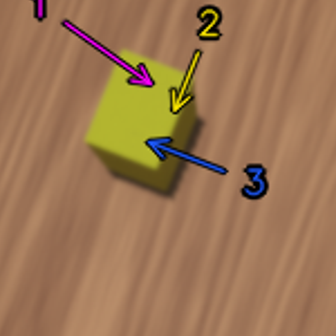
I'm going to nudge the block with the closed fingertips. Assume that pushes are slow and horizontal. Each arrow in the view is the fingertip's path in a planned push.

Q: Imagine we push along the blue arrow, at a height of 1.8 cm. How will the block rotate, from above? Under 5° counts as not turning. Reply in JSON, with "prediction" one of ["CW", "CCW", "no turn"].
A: {"prediction": "CW"}
